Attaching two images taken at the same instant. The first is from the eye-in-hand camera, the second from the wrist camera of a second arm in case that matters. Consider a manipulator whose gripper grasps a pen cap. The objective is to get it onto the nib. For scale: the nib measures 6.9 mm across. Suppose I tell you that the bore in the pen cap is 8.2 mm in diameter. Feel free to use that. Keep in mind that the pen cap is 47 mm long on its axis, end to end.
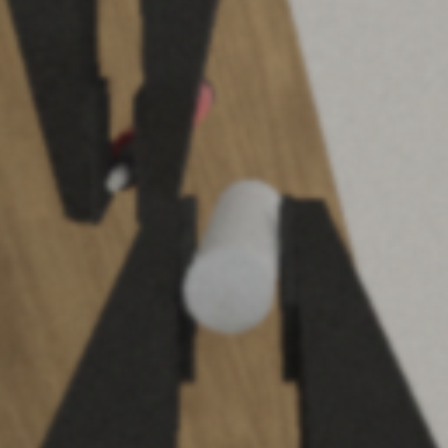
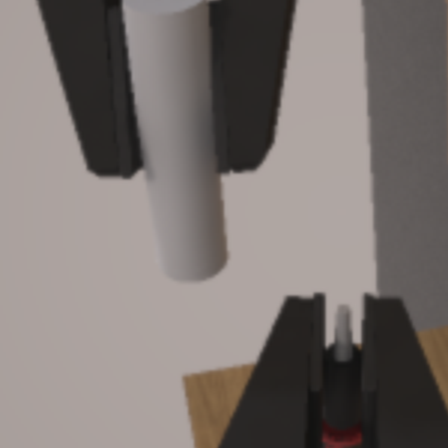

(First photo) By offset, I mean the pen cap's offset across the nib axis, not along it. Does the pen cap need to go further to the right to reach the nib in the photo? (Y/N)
N
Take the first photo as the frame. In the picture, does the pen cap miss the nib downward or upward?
It misses downward in the picture.
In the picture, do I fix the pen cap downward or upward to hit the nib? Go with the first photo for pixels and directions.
Fix it upward in the picture.
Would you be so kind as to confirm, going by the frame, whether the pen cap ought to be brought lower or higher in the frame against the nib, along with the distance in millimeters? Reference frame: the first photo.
Higher, 3 mm
